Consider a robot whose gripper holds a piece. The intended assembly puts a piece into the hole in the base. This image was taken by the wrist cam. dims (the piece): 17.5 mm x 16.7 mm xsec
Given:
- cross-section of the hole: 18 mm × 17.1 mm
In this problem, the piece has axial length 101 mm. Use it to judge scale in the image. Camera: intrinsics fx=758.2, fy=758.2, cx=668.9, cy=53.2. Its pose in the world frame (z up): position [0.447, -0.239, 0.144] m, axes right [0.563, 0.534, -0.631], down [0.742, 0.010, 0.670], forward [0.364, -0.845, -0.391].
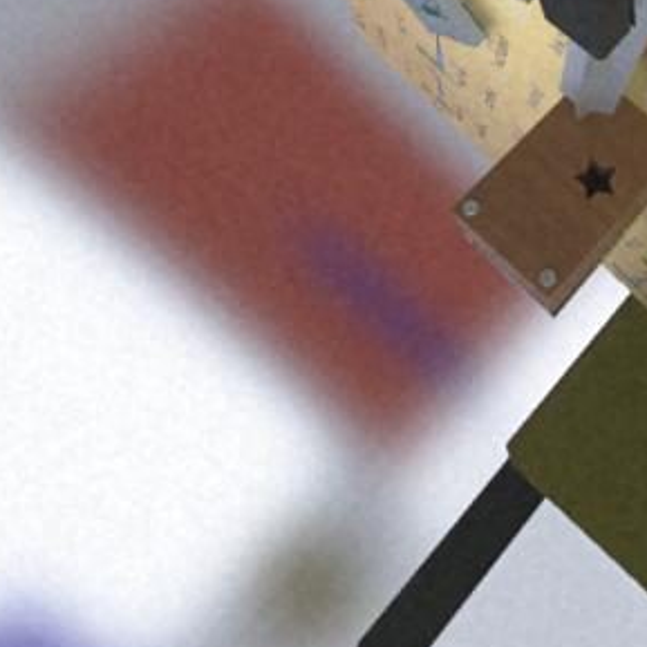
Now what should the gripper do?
Tilt the piece's back end 5° left and 4° farther from the camera, pivoting on its tip. Shift the piece 4.0 mm right and 3.3 mm closer to the camera. Then guide it straight in.
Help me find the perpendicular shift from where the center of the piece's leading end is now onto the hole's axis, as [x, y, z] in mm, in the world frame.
[4.2, 3.0, 0.1]
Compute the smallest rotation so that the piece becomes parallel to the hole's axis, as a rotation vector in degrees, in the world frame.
[0, 0, 7]
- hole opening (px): [596, 179]
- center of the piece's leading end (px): [589, 94]
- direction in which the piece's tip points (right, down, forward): [-0.19, 0.35, 0.92]
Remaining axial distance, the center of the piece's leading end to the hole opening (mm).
Hard to tell from this far: probably 60 to 91 mm. A closer look would settle it.
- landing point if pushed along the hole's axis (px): [586, 170]
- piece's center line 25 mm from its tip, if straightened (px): [590, 60]
